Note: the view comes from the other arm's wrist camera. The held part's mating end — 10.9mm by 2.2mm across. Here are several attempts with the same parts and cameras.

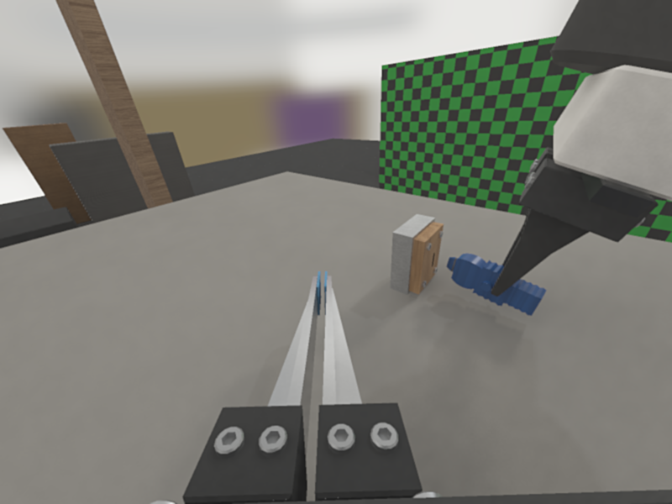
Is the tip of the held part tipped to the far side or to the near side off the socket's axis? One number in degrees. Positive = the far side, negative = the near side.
3
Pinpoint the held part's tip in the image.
(448, 262)
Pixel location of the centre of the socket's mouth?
(433, 259)

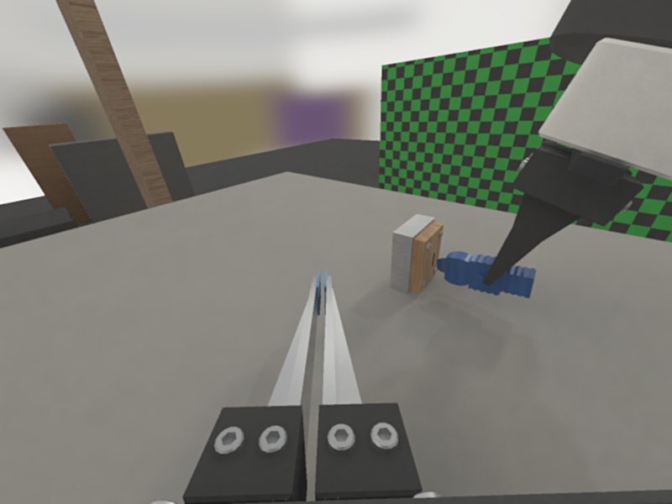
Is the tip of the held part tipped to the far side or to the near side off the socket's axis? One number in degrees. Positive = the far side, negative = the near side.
2
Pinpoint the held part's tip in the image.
(437, 264)
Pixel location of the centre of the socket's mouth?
(433, 259)

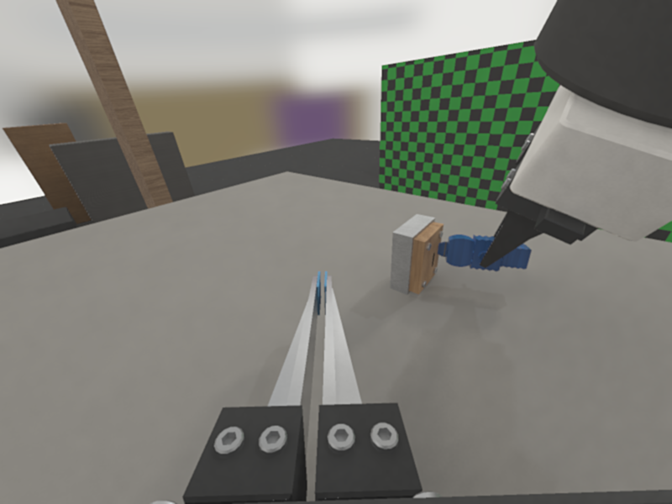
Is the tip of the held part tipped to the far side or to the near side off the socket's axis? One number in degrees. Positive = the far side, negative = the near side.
-20
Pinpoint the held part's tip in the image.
(437, 248)
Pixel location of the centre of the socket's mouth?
(433, 259)

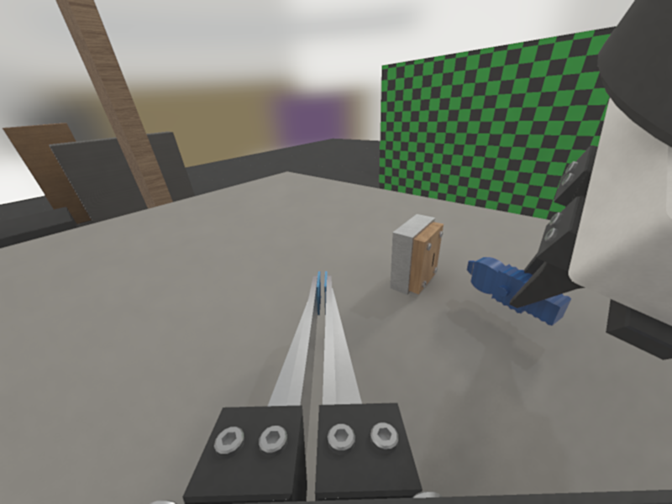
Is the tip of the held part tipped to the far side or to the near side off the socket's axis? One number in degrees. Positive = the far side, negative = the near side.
18
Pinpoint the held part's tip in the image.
(468, 265)
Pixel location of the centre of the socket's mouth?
(433, 259)

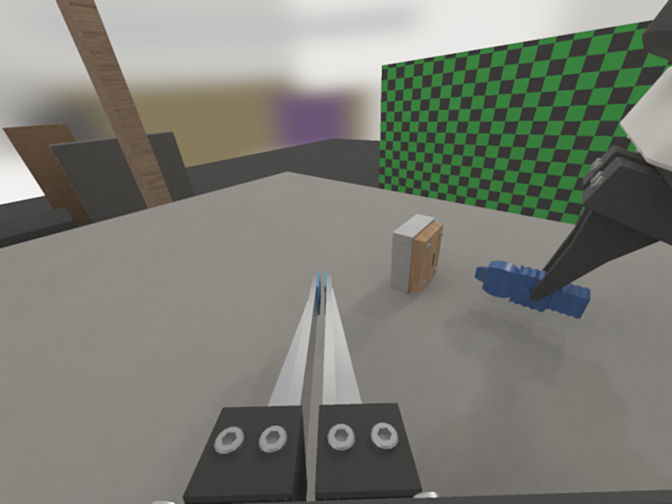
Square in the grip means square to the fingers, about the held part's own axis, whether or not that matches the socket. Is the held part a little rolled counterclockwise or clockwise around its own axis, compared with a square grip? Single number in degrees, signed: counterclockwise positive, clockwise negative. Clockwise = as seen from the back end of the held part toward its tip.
0
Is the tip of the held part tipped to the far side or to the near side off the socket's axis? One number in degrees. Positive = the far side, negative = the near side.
0
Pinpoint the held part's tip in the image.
(475, 272)
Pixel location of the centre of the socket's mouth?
(433, 259)

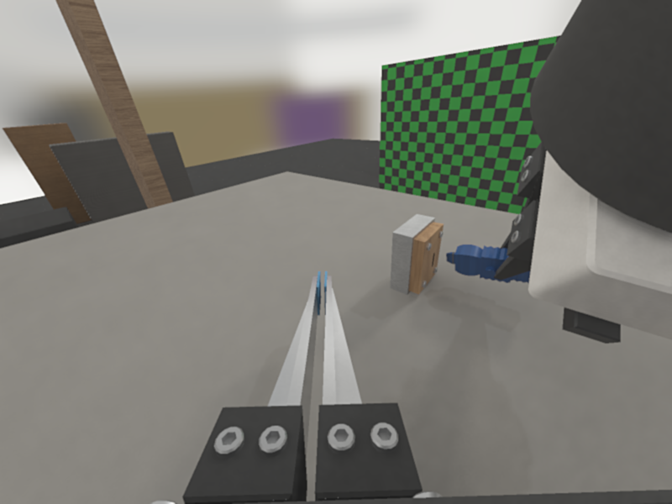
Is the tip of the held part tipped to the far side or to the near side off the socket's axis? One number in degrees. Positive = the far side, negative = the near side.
-3
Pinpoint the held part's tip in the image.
(446, 257)
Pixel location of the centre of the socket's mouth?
(433, 259)
